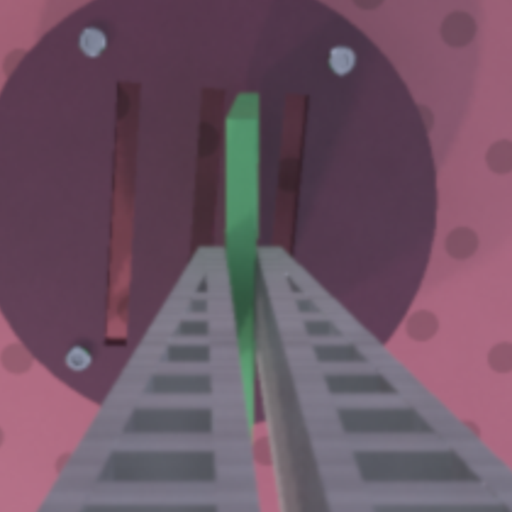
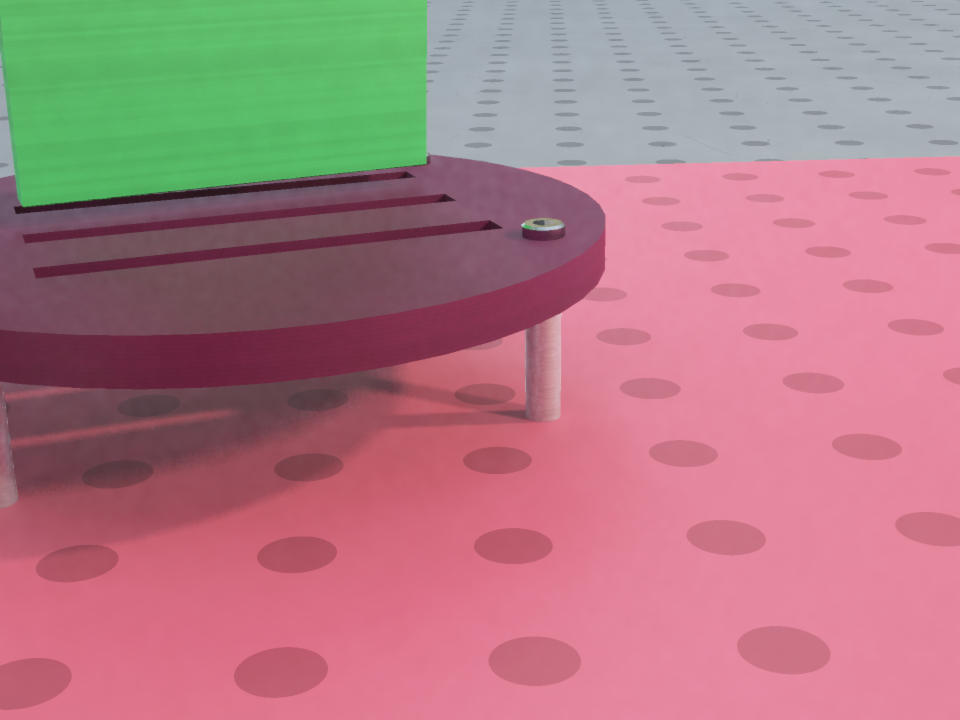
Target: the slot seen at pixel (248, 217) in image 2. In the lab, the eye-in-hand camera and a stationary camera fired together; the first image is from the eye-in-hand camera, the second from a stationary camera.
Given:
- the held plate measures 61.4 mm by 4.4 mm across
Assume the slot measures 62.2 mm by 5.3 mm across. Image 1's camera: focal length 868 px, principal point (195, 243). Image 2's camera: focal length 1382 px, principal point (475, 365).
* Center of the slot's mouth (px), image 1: (203, 224)
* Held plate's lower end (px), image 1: (247, 230)
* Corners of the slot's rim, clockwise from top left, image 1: (201, 87), (225, 89), (204, 352), (182, 350)
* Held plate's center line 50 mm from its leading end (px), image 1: (241, 290)
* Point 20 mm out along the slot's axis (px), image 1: (204, 243)
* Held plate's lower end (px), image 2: (232, 181)
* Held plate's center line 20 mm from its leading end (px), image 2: (225, 46)
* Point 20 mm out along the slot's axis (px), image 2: (238, 76)
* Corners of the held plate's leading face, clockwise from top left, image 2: (17, 199), (415, 158), (426, 165), (22, 208)
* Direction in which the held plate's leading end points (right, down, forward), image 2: [-0.02, 0.92, 0.40]
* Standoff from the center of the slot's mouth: 3 mm
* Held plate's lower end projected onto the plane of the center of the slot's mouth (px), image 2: (233, 203)
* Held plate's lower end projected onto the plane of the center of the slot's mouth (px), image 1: (246, 227)

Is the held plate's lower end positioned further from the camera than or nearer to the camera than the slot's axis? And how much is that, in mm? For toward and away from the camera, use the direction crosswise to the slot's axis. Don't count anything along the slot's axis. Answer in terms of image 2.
Further, 10 mm

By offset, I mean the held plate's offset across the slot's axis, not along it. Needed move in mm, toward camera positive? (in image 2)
10 mm

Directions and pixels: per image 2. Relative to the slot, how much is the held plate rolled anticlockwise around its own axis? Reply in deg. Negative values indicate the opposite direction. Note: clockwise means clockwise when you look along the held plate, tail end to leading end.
4.1

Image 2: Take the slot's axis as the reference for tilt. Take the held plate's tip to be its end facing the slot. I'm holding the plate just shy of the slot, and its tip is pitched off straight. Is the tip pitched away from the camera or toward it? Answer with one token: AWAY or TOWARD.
AWAY

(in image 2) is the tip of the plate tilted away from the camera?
yes

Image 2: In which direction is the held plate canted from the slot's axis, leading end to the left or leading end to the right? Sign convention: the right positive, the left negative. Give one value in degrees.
-1.1

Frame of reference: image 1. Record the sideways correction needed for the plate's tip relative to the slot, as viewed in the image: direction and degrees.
Left, 4.6°

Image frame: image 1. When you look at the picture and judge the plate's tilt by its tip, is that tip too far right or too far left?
The tip is too far right.
